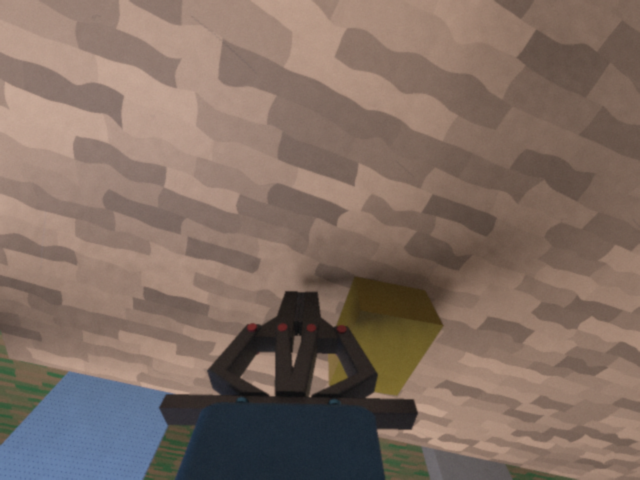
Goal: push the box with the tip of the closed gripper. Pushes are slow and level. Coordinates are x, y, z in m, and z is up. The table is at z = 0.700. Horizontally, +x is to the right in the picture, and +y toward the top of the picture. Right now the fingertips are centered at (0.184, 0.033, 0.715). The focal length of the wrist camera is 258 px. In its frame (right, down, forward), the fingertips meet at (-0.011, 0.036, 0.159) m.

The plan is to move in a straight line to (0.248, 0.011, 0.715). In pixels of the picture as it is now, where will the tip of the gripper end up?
(401, 325)

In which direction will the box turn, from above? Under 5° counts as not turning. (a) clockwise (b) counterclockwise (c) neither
a
